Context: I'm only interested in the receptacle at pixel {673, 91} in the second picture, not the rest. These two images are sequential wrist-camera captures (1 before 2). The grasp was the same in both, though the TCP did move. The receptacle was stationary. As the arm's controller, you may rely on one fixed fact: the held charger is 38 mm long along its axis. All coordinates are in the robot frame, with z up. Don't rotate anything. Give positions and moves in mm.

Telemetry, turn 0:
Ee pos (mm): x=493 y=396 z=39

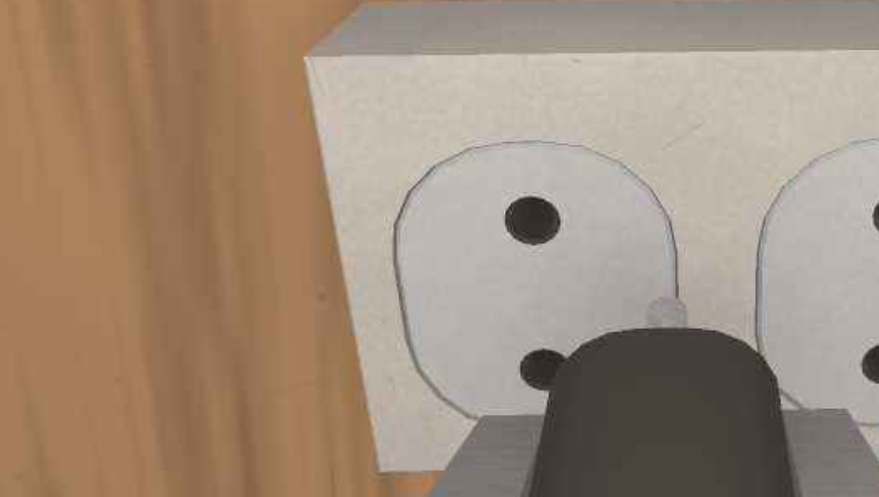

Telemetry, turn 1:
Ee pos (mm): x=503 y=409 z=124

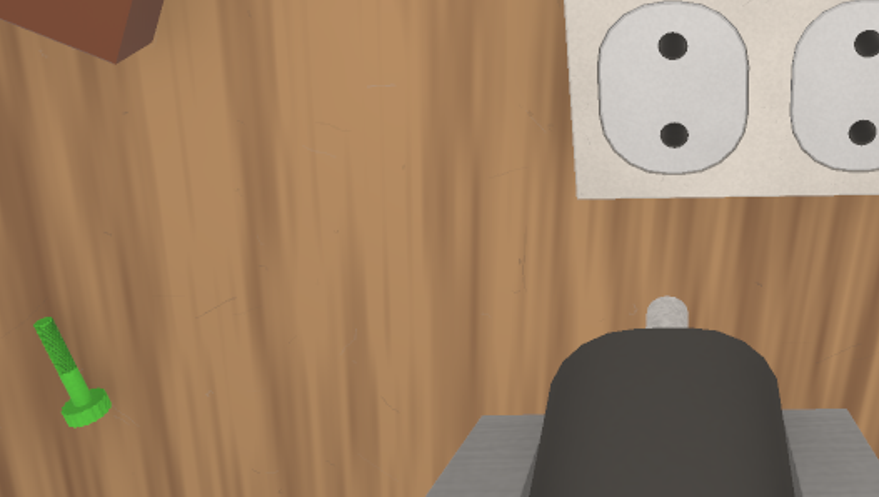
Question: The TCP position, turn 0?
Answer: x=493 y=396 z=39
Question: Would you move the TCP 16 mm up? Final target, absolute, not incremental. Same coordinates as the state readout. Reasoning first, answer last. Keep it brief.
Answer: Now at x=503 y=409 z=124
Move by x=0 y=0 z=16
x: 503 + 0 = 503
y: 409 + 0 = 409
z: 124 + 16 = 140
Answer: x=503 y=409 z=140
